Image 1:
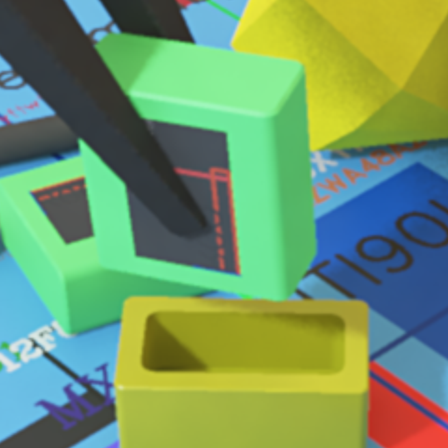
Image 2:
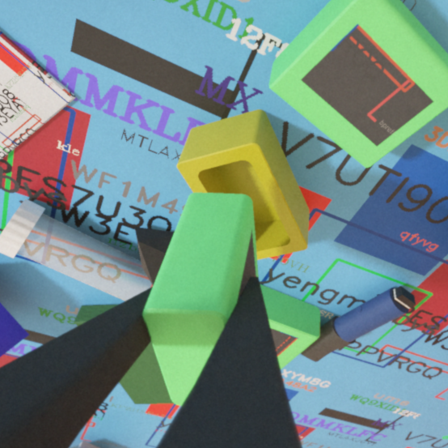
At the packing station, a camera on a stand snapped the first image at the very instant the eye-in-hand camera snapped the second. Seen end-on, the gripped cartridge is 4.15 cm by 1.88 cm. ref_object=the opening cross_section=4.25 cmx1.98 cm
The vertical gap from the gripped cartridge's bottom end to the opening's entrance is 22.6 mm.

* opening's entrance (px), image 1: (244, 342)
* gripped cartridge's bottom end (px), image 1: (208, 258)
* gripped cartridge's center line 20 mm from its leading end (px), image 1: (198, 176)
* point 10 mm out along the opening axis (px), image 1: (243, 305)
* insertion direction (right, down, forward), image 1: [-0.02, 0.69, 0.72]
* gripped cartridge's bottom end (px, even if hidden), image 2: (226, 244)
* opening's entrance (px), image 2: (247, 210)
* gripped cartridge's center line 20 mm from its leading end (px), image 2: (214, 292)
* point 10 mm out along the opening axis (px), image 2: (243, 230)
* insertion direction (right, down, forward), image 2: [0.02, -0.68, 0.73]
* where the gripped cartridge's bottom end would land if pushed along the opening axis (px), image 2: (236, 197)
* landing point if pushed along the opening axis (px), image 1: (211, 344)
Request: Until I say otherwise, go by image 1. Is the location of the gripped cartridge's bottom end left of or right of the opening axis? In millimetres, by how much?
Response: 7 mm left
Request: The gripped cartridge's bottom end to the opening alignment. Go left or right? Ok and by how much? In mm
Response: 7 mm right
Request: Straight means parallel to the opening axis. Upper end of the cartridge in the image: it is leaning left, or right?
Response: left
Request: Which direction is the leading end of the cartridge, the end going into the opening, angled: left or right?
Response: right
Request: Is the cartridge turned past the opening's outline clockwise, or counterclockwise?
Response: clockwise
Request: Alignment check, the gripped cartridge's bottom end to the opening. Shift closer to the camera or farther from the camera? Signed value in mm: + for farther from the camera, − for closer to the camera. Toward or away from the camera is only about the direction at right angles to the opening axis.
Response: 0
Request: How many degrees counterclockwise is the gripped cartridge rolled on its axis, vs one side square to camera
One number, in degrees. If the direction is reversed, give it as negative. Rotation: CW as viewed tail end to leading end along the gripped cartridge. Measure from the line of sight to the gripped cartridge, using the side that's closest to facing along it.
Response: -26
